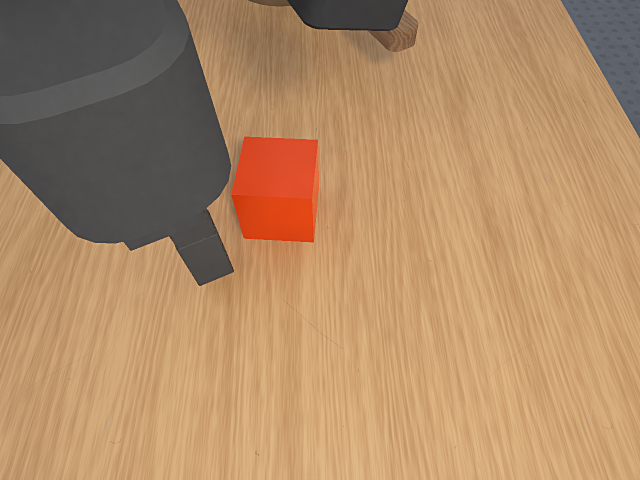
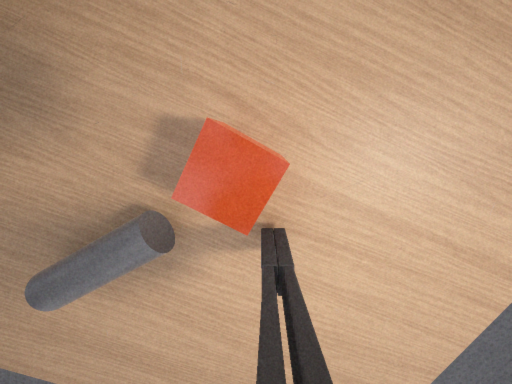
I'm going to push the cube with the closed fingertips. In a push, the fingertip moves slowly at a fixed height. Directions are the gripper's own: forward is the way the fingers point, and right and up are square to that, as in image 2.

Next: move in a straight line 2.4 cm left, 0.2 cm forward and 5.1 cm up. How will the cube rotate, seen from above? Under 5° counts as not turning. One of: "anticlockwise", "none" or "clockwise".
clockwise
